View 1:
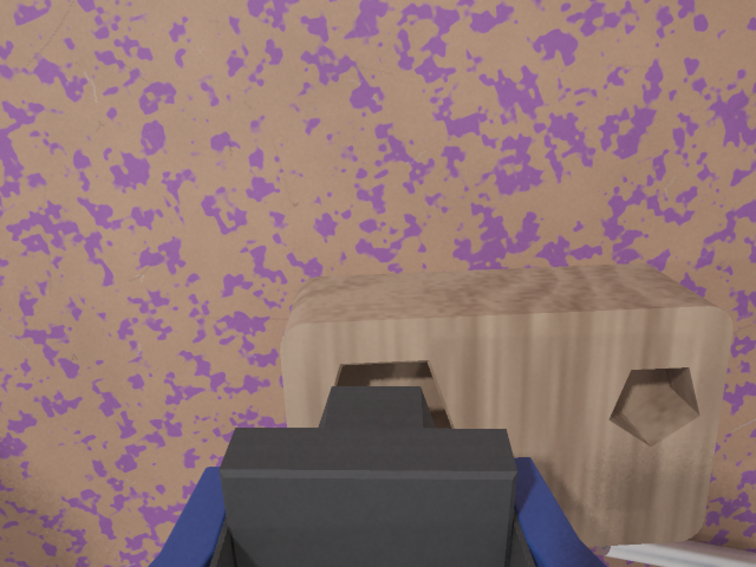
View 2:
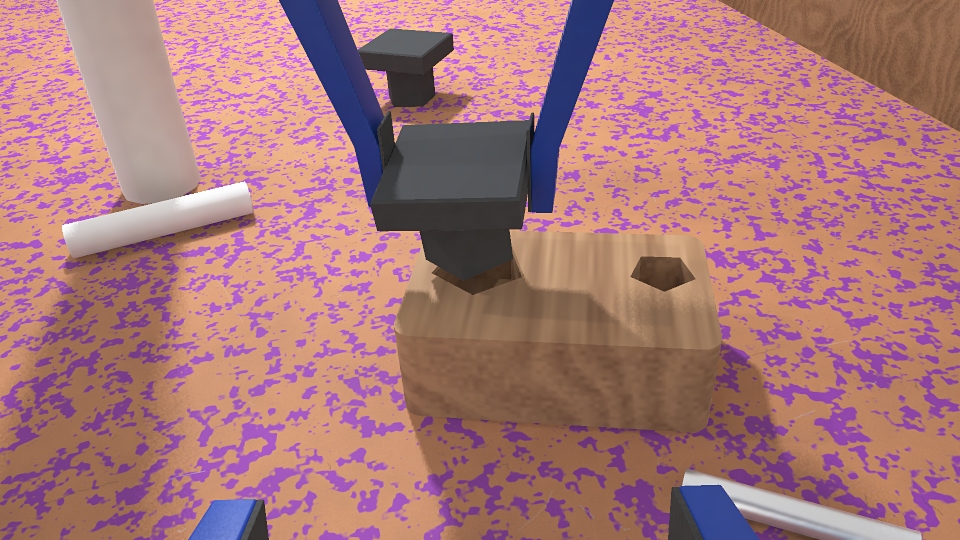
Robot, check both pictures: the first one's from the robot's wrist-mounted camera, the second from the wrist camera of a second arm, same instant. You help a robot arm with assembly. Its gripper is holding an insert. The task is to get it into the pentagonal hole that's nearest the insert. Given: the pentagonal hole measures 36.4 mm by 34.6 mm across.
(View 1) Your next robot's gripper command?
Swing the insert's rear end 4° to the right and 6° toward the viewer, pivoting on its leading end. Move the insert 0.29 cm to the right and 0.06 cm toward the viewer. Then push it straight in.

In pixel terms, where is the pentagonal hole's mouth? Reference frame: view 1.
(386, 416)

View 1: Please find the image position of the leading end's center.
(377, 435)

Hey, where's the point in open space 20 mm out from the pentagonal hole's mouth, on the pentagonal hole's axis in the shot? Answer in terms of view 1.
(390, 459)

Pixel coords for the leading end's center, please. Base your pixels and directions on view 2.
(471, 250)

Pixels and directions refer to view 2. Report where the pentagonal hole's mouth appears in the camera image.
(479, 266)

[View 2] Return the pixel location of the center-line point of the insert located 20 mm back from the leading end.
(464, 210)

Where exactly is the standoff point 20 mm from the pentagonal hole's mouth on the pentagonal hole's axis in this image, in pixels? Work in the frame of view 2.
(476, 224)

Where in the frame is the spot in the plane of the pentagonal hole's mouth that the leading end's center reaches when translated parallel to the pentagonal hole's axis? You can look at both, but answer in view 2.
(472, 266)

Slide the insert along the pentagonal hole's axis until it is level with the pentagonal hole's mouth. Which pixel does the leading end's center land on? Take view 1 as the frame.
(376, 419)

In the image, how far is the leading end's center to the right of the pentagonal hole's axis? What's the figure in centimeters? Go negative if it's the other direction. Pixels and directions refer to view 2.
-0.30
